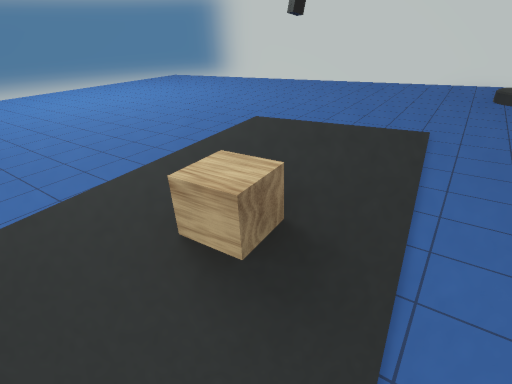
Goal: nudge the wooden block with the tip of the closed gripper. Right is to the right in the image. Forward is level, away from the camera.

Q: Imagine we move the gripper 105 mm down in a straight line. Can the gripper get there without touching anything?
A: Yes.
